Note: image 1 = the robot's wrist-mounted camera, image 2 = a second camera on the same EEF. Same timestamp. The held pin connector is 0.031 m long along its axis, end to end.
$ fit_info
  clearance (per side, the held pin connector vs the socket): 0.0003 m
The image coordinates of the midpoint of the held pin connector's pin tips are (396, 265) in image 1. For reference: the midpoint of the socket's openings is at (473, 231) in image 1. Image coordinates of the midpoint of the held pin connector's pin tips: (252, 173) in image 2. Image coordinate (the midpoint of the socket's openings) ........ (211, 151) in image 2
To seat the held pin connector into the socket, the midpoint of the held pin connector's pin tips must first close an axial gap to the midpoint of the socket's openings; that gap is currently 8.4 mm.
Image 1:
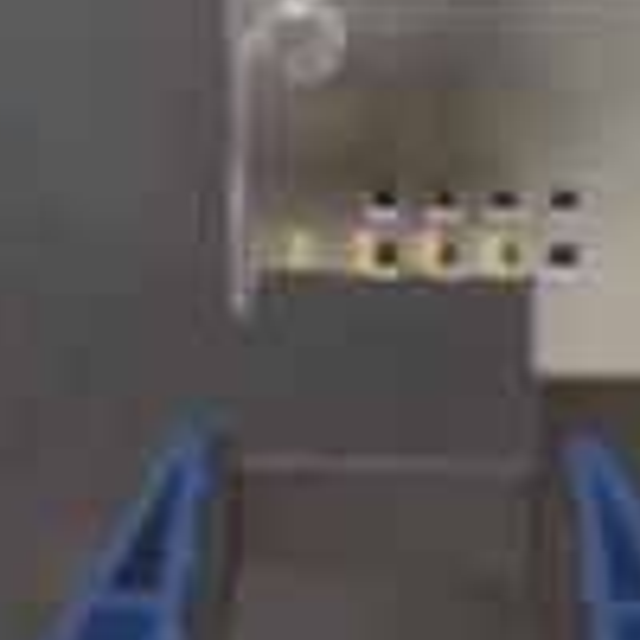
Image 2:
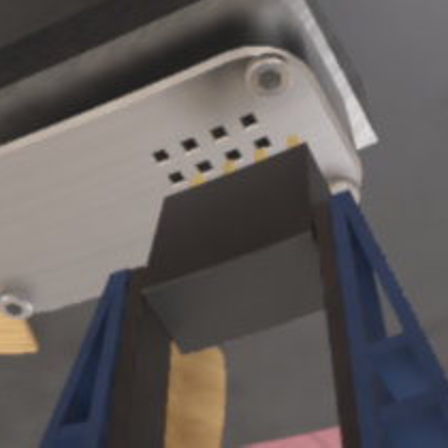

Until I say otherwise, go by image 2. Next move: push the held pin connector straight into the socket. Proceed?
Not yet. Tilt the held pin connector's tail end 4 deg right and 11 deg farther from the camera, pivoting on its leading end. Shift the held pin connector 6.2 mm left and 2.1 mm farther from the camera. Then slide it straight in.
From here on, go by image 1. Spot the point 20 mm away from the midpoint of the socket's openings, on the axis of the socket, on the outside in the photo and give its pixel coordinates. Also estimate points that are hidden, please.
(479, 339)
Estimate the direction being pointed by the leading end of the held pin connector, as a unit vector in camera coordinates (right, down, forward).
[0.02, -0.46, 0.89]
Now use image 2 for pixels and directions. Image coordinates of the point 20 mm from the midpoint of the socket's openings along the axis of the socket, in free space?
(210, 238)
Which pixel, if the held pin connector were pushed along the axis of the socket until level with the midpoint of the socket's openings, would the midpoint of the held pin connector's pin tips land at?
(250, 139)
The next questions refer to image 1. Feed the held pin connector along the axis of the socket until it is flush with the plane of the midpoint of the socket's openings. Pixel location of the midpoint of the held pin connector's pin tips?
(396, 222)
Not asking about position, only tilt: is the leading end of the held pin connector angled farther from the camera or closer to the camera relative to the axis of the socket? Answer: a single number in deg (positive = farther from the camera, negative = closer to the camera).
-11
